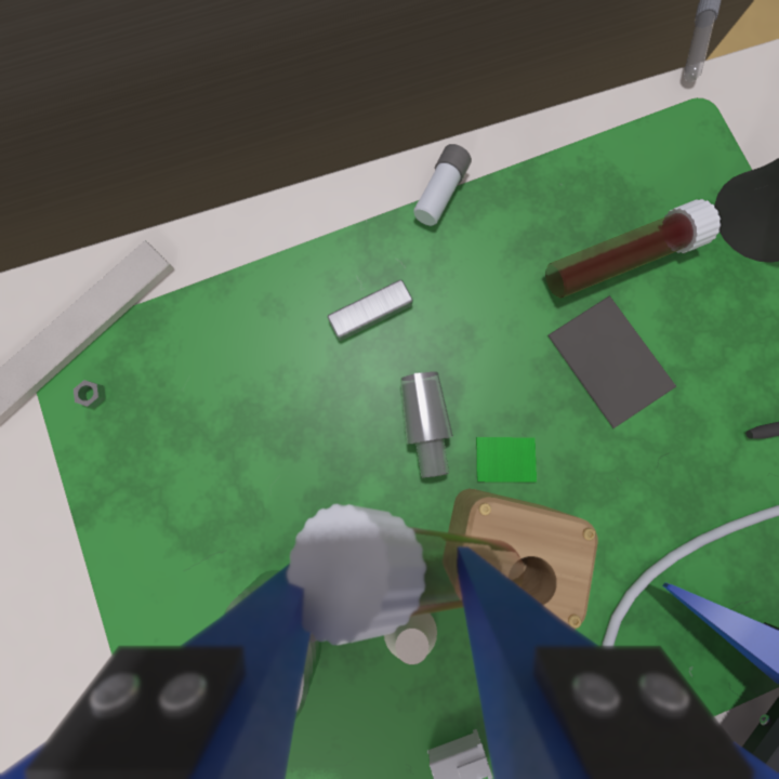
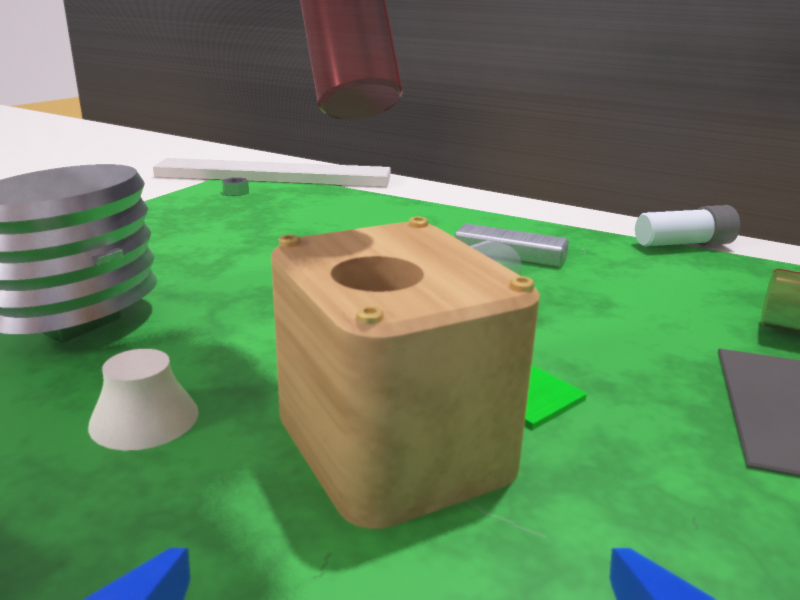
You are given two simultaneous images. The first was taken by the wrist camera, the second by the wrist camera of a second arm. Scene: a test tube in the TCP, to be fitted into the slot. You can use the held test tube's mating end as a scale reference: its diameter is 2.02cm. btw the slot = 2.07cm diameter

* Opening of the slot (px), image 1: [532, 581]
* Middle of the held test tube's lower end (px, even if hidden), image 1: [496, 569]
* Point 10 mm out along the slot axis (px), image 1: [540, 588]
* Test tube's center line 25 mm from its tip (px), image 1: [468, 569]
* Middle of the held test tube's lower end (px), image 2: [361, 102]
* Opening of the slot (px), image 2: [377, 272]
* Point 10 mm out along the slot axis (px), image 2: [377, 230]
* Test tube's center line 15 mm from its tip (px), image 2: [350, 44]
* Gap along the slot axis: 32.7 mm
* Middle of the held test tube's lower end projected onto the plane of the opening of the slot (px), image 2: [360, 234]
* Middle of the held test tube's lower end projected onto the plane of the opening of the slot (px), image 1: [478, 549]
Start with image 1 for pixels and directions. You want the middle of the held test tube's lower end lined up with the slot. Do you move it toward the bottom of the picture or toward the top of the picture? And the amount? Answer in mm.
13.1 mm down
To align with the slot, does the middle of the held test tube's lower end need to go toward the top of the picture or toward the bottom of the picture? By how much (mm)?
13.1 mm down
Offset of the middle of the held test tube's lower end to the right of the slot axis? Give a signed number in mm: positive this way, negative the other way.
-22.6
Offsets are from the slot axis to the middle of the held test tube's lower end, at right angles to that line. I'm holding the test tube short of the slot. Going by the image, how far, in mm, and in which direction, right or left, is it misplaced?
22.6 mm, left
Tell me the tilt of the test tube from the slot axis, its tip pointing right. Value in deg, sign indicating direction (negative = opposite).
32
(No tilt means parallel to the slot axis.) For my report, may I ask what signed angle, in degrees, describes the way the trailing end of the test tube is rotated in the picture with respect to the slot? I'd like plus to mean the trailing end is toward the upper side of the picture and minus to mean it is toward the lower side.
+12°
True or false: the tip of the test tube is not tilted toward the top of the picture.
True
